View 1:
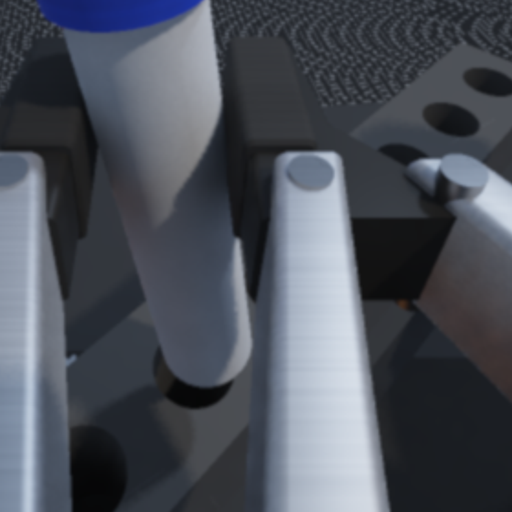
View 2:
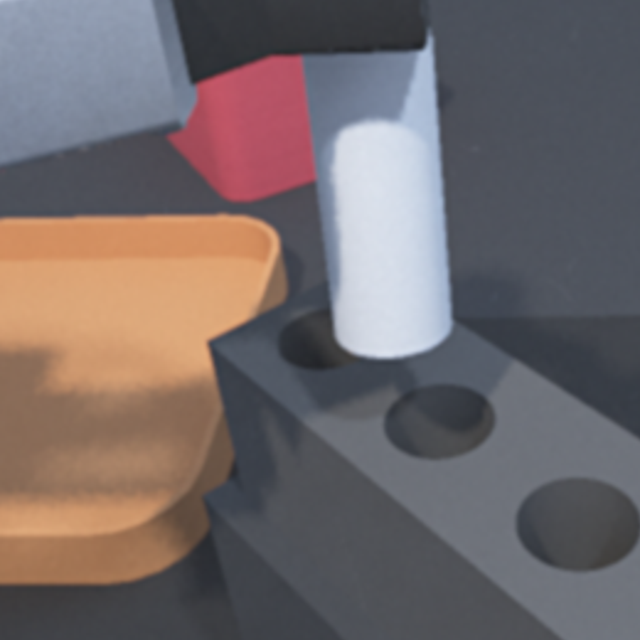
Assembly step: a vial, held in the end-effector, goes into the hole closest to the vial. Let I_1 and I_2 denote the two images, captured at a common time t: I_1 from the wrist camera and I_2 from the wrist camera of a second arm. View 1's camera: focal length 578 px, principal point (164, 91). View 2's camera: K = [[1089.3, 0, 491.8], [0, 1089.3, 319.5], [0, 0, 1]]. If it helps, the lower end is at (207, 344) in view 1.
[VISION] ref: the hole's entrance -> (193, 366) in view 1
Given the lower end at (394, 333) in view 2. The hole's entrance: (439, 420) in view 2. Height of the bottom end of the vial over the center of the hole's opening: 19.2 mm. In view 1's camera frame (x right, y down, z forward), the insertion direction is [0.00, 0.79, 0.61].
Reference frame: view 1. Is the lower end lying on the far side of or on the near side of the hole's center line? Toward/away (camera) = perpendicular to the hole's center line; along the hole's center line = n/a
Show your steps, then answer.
View 1: lower end at (207, 344), hole at (193, 366)
View 2: lower end at (394, 333), hole at (439, 420)
Let g be the gap along the axis, d the offset away from view 1's camera, and s the offset to the right in view 1
s ≈ 2.4 mm
In view 1 it looks 4.2 mm out along the axis: 0.46 g + 0.89 d - 0.02 s = 4.2
In view 2 it looks 13.5 mm out along the axis: 0.75 g - 0.15 d - 0.65 s = 13.5
Solving: g = 19.1 mm, d = -5.1 mm
Final answer: near side
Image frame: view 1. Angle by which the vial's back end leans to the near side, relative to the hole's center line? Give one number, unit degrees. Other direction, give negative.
1
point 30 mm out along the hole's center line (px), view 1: (198, 287)
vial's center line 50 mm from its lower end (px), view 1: (167, 162)
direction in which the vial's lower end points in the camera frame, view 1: [0.16, 0.78, 0.61]
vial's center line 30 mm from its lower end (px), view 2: (375, 142)
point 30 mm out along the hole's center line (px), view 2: (425, 266)
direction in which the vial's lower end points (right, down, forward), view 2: [0.04, 0.88, 0.47]
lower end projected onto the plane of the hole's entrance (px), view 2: (405, 428)
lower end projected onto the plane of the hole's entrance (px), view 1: (203, 391)
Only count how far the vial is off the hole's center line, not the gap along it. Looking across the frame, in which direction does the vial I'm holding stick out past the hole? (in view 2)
To the left.
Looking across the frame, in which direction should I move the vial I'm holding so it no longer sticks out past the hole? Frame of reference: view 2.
To the right.
